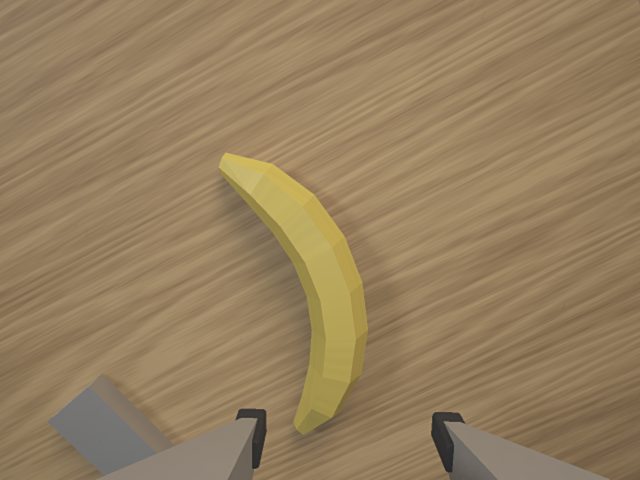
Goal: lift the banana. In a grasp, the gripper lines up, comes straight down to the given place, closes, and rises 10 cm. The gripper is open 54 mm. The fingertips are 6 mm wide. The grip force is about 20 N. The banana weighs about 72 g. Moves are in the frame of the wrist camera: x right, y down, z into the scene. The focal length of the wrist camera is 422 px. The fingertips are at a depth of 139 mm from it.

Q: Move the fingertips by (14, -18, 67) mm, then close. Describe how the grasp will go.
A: The fingers miss it, and close on air.

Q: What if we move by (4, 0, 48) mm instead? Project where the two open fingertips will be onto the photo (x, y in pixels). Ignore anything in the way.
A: (289, 374) and (411, 376)
